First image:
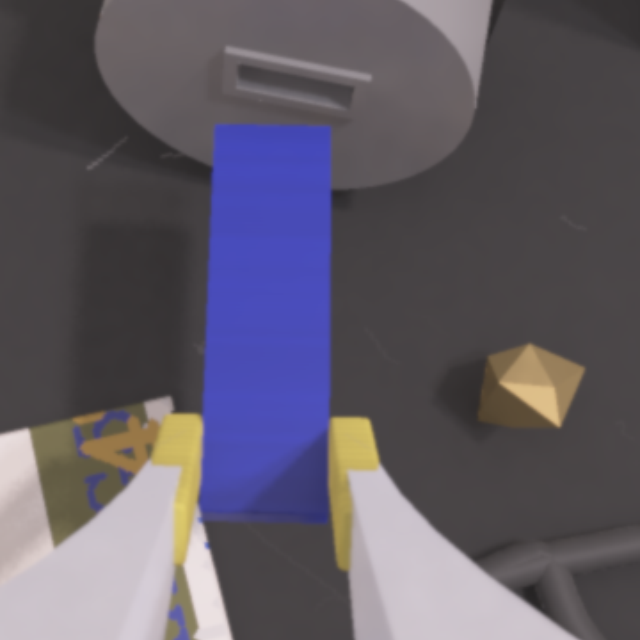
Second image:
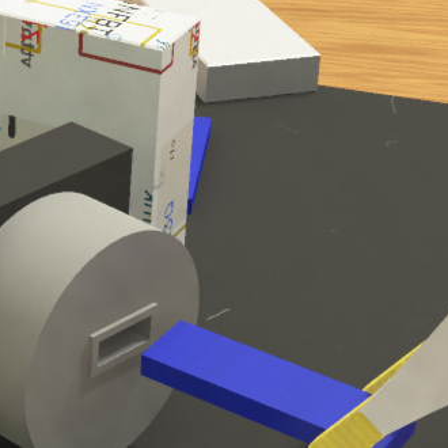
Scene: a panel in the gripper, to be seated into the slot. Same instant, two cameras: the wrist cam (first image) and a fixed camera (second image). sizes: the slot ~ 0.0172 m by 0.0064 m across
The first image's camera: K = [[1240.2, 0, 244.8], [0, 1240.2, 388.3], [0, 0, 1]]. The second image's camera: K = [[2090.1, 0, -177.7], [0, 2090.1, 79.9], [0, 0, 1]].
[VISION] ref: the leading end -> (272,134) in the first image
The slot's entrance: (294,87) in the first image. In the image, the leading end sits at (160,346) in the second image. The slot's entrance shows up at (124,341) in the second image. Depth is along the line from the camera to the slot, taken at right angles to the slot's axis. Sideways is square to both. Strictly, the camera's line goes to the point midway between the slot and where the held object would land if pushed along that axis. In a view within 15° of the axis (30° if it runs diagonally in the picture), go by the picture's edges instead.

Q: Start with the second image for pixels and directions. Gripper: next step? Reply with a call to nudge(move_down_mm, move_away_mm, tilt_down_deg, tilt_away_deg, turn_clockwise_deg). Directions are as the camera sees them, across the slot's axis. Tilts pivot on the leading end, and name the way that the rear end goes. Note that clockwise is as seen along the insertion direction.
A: nudge(2.4, 3.7, 5, -8, 4)
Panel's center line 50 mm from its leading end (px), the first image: (264,479)
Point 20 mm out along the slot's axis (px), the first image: (268,205)
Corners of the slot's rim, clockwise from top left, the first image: (237,63), (354,86), (348,110), (235,88)
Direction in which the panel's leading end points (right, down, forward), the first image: [0.03, -0.95, 0.32]
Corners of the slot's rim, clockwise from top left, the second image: (99,342), (151,315), (149,339), (97,367)
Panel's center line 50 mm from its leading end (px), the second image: (375,432)
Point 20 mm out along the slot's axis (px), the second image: (195,377)
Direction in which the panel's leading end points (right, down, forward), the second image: [-0.77, -0.27, 0.57]
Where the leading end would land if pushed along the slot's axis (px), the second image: (121,326)
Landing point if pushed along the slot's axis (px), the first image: (286,69)

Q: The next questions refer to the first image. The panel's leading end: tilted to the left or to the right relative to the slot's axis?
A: Left
